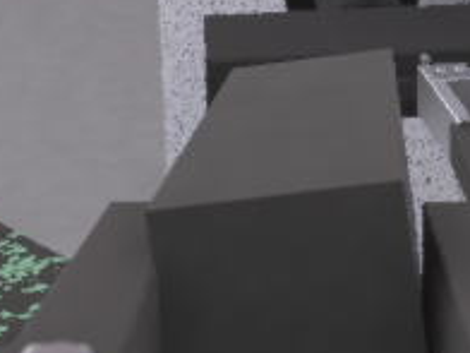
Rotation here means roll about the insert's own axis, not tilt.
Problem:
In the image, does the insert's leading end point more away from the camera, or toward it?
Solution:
away

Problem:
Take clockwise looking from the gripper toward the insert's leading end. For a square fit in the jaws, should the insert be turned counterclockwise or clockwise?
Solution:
clockwise
